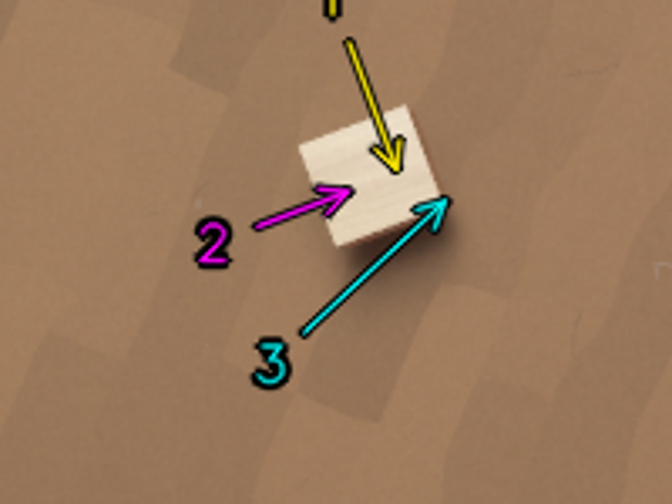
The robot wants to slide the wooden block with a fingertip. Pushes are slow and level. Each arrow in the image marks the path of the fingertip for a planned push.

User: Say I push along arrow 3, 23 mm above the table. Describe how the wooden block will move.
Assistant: It slides, and turns counterclockwise by about 20° (seen from above).
